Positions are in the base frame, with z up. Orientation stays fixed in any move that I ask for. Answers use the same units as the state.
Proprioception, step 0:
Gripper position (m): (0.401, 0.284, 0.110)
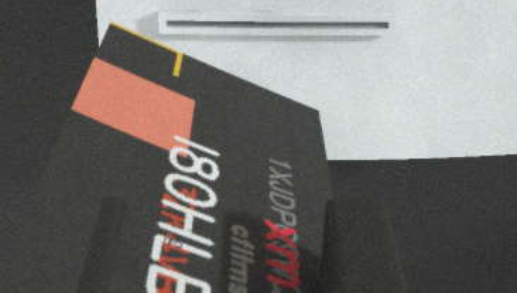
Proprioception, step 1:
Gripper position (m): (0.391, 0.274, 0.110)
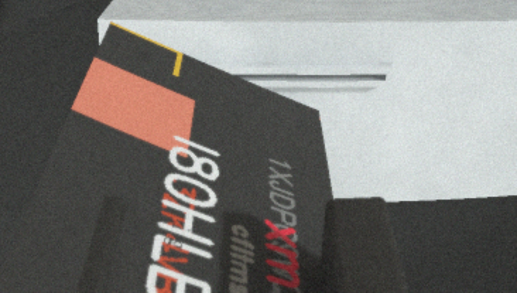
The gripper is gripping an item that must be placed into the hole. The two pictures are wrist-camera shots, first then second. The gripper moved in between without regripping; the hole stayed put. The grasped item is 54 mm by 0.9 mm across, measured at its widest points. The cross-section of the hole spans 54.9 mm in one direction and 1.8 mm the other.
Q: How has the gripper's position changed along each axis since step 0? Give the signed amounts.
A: (-0.010, -0.010, 0.000)
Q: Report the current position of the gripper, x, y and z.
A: (0.391, 0.274, 0.110)
